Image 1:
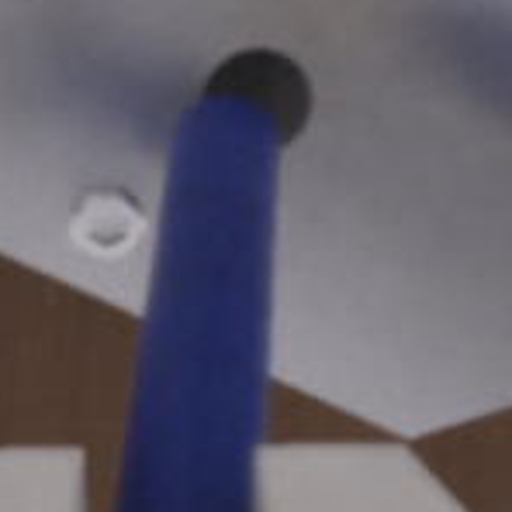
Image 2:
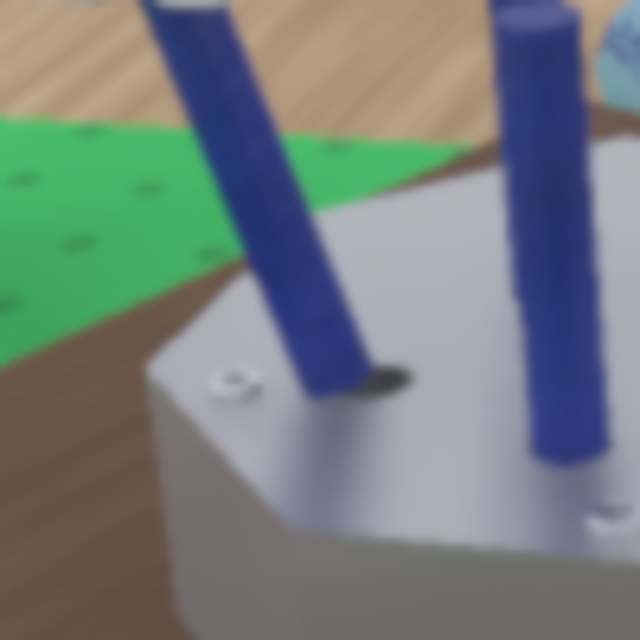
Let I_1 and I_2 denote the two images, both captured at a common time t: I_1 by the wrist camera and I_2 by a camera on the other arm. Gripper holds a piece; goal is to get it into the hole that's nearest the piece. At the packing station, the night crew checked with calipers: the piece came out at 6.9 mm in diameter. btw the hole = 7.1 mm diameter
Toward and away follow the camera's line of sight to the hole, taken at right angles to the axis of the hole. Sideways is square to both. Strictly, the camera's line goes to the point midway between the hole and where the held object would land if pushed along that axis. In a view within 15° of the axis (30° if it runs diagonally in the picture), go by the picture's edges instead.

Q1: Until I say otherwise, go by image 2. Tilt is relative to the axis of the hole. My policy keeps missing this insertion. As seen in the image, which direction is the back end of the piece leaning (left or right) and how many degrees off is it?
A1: Left, 15 degrees

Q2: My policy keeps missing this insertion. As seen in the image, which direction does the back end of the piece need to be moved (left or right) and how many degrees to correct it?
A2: Right, 15 degrees

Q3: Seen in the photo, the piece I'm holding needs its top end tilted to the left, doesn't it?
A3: No

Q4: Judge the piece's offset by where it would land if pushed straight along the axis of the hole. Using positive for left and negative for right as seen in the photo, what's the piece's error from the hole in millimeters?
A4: +3.2 mm

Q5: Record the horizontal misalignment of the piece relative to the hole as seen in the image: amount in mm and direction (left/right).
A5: 3.2 mm left

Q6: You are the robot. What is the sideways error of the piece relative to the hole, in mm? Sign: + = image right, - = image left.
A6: -3.2 mm
